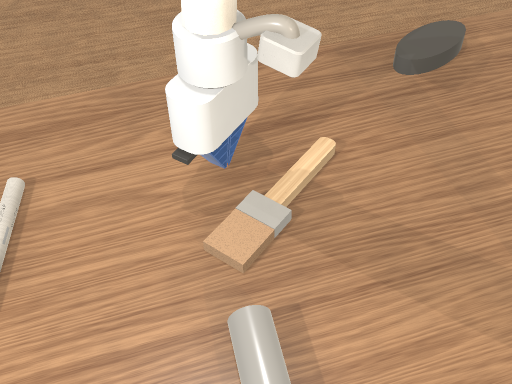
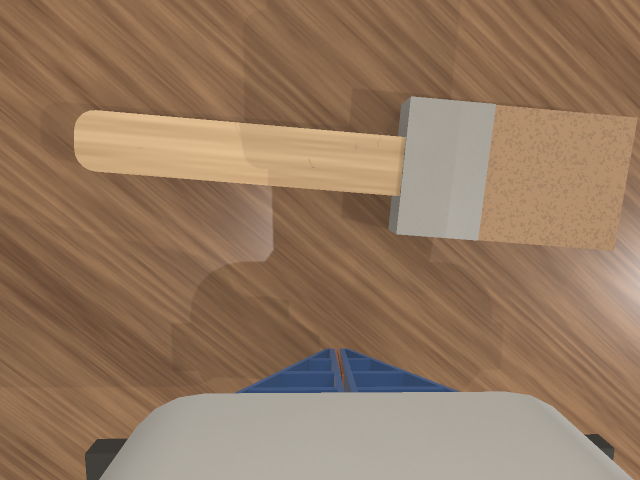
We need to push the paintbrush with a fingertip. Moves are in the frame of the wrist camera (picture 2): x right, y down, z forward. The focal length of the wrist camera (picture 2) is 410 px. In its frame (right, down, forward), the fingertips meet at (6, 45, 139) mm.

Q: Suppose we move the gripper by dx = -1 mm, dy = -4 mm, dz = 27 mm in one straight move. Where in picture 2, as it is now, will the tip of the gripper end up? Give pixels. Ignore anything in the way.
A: (331, 341)

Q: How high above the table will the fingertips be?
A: -20 mm

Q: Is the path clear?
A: No
